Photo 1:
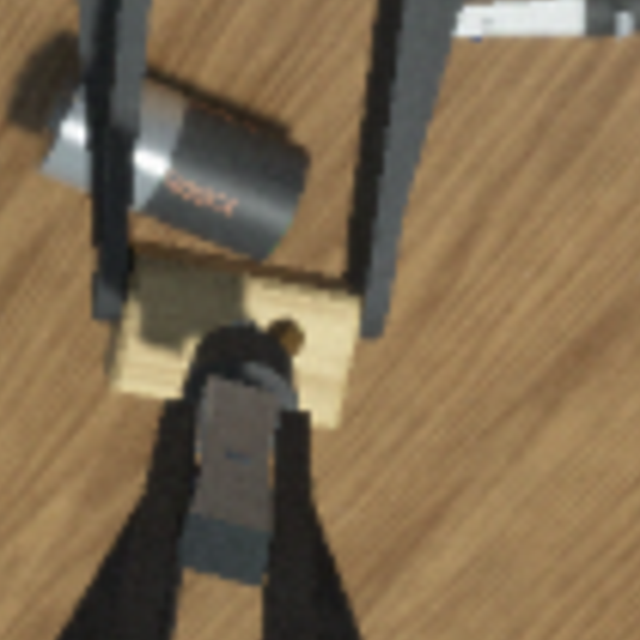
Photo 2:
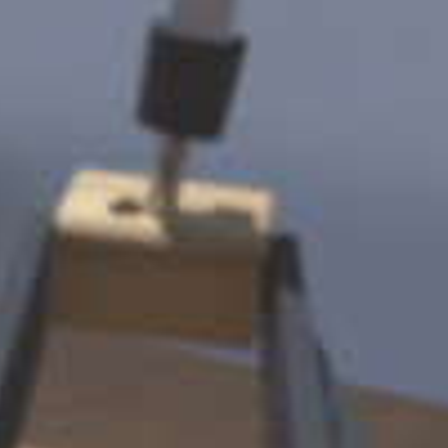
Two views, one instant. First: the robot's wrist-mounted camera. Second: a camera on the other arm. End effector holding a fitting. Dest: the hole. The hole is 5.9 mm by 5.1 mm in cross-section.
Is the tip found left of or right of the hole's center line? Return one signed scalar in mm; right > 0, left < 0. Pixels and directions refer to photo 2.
+4.6
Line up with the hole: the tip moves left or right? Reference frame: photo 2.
Left
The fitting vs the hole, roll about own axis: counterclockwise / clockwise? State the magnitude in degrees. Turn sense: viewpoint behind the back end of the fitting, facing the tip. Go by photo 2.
Hard to tell from this view: somewhere between 18° clockwise and 16° counterclockwise. A closer look or another angle would help.
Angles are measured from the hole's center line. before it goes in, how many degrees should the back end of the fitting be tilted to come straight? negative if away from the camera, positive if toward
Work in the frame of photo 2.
+8°
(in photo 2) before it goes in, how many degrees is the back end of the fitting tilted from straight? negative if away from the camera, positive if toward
-8°
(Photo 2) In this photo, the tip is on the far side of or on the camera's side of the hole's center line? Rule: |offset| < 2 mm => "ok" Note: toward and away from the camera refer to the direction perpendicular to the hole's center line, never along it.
ok
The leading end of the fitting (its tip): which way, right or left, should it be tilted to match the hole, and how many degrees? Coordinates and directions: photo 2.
Right, 9°
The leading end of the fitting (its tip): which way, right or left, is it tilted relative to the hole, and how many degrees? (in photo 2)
Left, 9°
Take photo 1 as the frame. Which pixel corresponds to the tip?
[245, 335]
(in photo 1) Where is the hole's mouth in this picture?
[283, 338]
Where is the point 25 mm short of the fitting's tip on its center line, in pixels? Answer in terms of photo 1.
[238, 410]
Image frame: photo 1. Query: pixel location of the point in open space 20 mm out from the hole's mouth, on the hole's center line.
[309, 374]
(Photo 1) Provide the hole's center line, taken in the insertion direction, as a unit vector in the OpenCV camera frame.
[-0.11, -0.16, 0.98]
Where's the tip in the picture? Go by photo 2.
[160, 206]
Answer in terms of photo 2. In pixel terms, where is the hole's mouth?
[126, 207]
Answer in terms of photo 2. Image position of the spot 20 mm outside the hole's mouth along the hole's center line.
[132, 70]
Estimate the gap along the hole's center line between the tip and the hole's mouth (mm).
0.7
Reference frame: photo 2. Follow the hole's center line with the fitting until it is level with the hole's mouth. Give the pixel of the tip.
[160, 210]
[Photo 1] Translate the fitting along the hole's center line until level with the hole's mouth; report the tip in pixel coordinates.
[245, 334]
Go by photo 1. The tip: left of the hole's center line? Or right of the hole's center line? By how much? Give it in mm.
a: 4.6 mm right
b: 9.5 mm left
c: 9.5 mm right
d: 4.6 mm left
d
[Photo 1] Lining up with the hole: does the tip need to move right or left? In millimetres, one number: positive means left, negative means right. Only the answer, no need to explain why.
-4.6
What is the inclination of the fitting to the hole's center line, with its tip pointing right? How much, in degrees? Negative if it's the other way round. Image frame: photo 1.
+9
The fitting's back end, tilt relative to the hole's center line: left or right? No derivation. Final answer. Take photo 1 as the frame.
Left
